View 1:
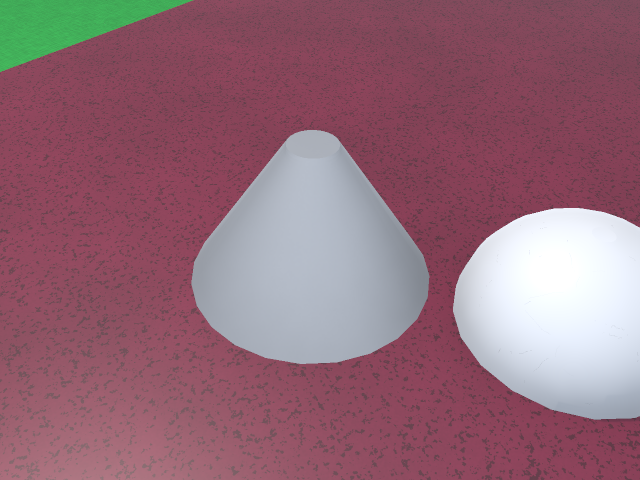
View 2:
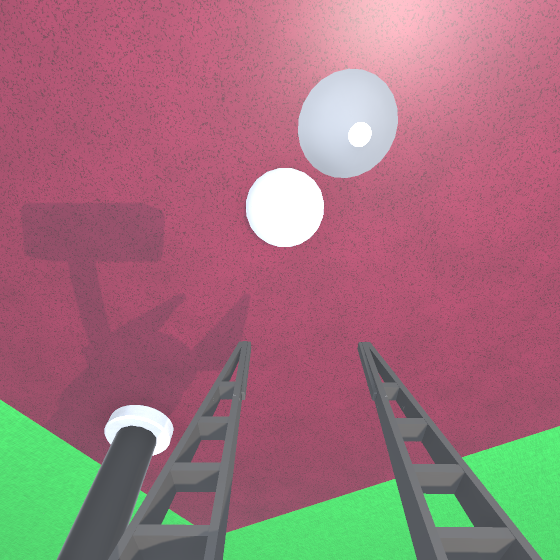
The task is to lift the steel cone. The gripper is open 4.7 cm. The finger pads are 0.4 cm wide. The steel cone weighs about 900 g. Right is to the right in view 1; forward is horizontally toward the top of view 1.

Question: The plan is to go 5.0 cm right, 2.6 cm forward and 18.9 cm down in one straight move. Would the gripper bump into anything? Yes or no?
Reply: No
